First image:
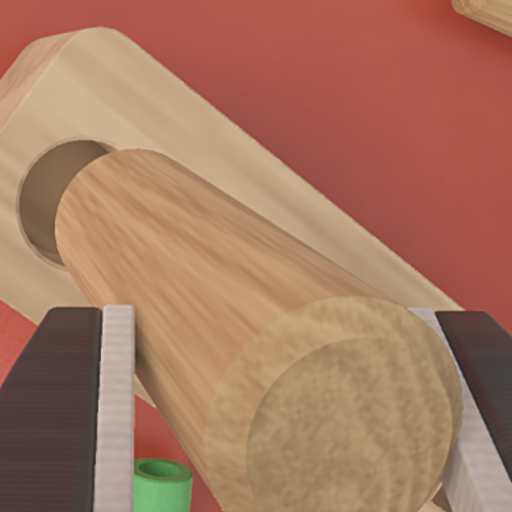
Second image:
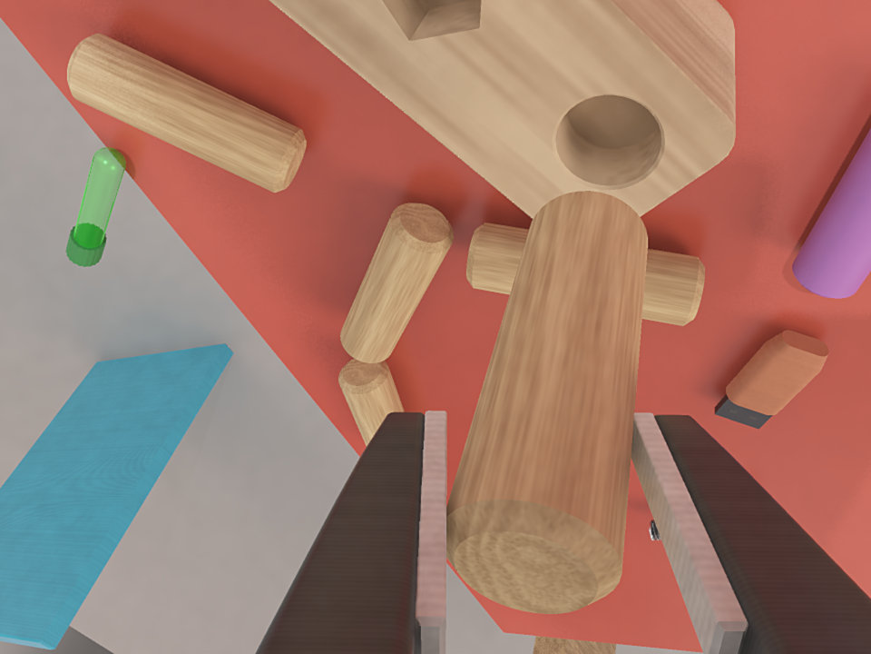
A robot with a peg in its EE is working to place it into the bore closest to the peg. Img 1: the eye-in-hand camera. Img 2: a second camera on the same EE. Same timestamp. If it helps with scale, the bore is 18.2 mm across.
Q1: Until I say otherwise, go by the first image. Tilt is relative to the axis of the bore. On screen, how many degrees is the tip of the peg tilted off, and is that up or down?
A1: 6°, up
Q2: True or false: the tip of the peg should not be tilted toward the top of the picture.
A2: True
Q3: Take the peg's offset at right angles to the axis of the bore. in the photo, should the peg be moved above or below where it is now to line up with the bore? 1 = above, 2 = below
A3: 2
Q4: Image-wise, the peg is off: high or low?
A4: High
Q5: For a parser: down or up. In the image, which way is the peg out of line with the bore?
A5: up
